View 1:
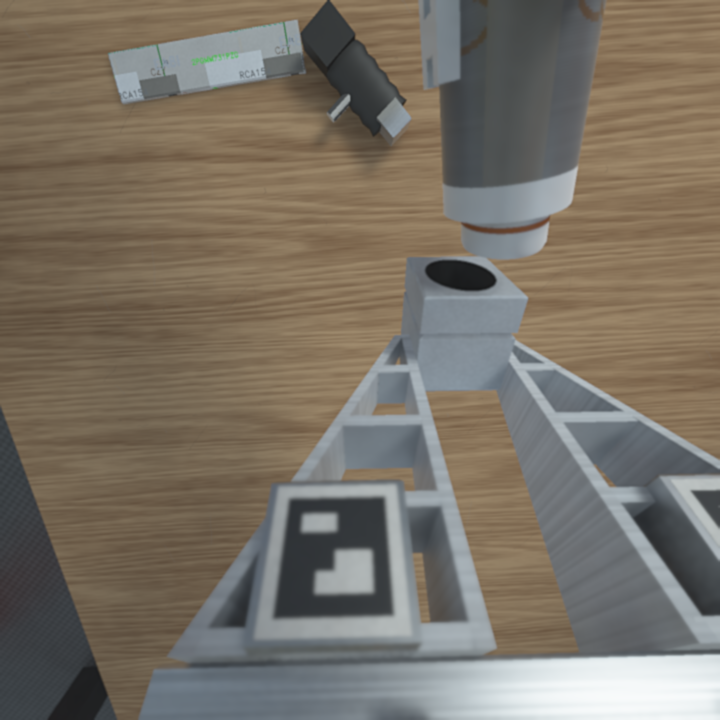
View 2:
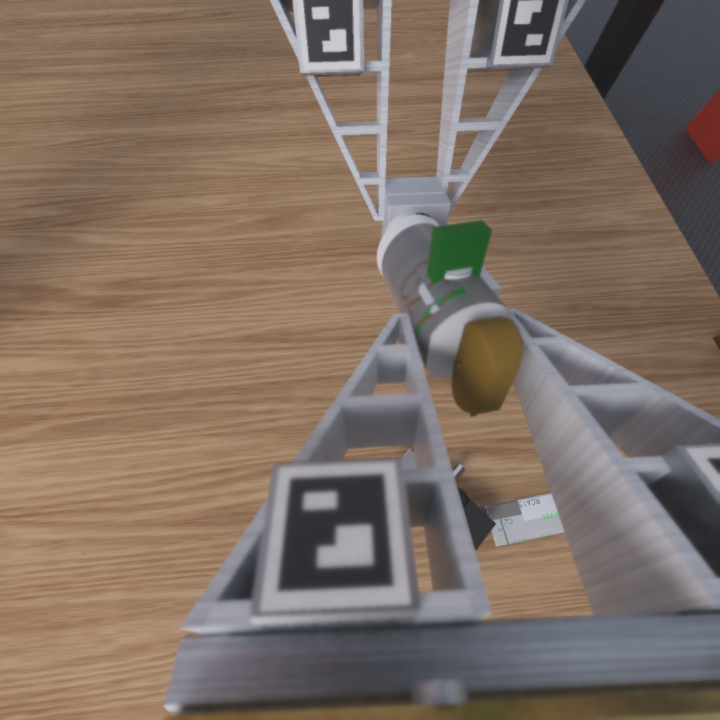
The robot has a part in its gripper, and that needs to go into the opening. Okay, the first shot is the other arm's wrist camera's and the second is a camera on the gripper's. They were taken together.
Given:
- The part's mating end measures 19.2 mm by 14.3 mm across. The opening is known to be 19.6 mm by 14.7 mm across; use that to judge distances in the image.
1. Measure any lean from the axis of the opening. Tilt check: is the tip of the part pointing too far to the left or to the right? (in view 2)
left
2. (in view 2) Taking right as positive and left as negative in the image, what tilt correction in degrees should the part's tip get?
10°
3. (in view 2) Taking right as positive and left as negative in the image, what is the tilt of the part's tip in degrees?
-10°
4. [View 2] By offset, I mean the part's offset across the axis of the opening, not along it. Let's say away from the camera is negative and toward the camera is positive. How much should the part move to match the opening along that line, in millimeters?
-5.9 mm
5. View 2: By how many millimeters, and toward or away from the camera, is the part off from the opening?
5.9 mm toward the camera.
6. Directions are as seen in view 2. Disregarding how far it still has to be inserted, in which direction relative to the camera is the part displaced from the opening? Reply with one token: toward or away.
toward
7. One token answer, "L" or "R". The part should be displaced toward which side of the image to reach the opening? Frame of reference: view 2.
R
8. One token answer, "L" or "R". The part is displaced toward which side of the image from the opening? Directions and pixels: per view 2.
L
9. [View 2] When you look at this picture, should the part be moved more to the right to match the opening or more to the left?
right
